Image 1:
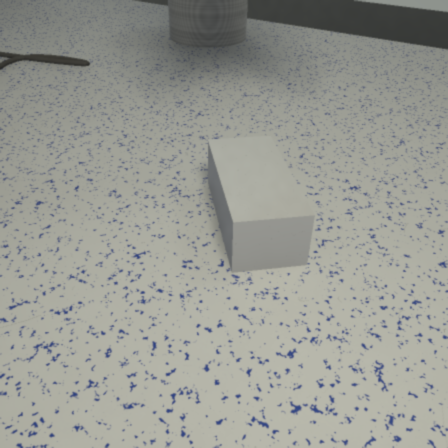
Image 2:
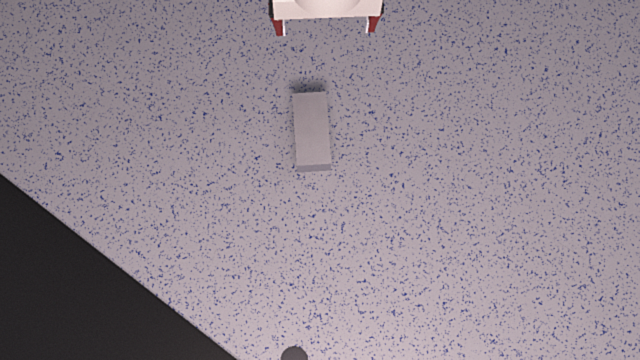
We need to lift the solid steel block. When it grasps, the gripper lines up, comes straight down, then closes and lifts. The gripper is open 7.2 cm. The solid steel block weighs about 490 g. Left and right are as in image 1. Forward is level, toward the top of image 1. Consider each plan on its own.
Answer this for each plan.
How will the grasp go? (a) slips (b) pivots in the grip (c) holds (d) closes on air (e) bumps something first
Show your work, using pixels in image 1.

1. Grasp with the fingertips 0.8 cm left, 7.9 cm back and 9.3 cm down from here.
Open fingertips: [169, 219] and [324, 208]
Their height above the table: 1.0 cm
Way in: clear.
The fingers overlap it by 1.6 cm from their tips.
Width at the pads: 3.2 cm
Once gripped, the pads press on it head-on.
Weight: about 490 g
Center of mass: [253, 196], 0.9 cm horizontally from the middle of where it's gripped
The pads can hold that.
Answer: c

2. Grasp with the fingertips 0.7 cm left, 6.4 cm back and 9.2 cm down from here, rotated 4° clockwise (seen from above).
Open fingertips: [174, 195] and [322, 191]
Their height above the table: 1.1 cm
Way in: clear.
The fingers overlap it by 1.5 cm from their tips.
Width at the pads: 3.3 cm
Once gripped, the pads press on it about 5° from head-on.
Weight: about 490 g
Center of mass: [253, 196], 0.6 cm horizontally from the middle of where it's gripped
The pads can hold that.
Answer: c

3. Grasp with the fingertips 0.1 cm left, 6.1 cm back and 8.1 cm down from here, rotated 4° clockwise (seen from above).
Open fingertips: [186, 173] and [336, 168]
Their height above the table: 2.2 cm
Way in: clear.
The fingers overlap it by 0.4 cm from their tips.
Width at the pads: 3.2 cm
Once gripped, the pads press on it head-on.
Weight: about 490 g
Center of mass: [253, 196], 0.9 cm horizontally from the middle of where it's gripped
The pads can hold that.
Answer: c

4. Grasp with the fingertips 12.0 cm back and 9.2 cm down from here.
Open fingertips: [181, 281] and [363, 265]
Their height above the table: 1.1 cm
Way in: clear.
Between the pads: nothing. They close 0.9 cm to the side of it.
Answer: d

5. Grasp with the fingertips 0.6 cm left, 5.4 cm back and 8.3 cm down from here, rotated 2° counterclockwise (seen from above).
Open fingertips: [177, 173] and [321, 162]
Their height above the table: 2.0 cm
Way in: clear.
The fingers overlap it by 0.6 cm from their tips.
Width at the pads: 3.2 cm
Once gripped, the pads press on it head-on.
Weight: about 490 g
Center of mass: [253, 196], 1.6 cm horizontally from the middle of where it's gripped
The pads can hold that.
Answer: c

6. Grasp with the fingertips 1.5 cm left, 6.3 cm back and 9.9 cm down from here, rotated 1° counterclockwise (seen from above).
Open fingertips: [158, 211] and [301, 199]
Their height above the table: 0.4 cm
Way in: clear.
The fingers overlap it by 2.3 cm from their tips.
Width at the pads: 3.3 cm
Once gripped, the pads press on it head-on.
Weight: about 490 g
Center of mass: [253, 196], 0.8 cm horizontally from the middle of where it's gripped
The pads can hold that.
Answer: c
